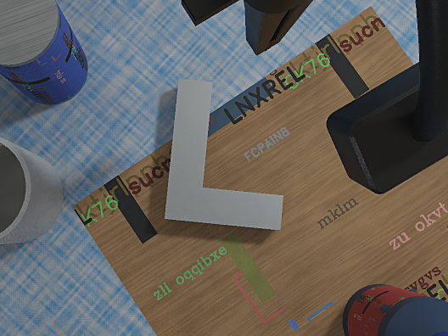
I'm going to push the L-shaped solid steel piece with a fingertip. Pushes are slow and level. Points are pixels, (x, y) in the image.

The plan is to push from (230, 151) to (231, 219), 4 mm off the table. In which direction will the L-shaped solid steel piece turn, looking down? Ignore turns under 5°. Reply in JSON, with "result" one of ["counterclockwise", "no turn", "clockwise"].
{"result": "clockwise"}
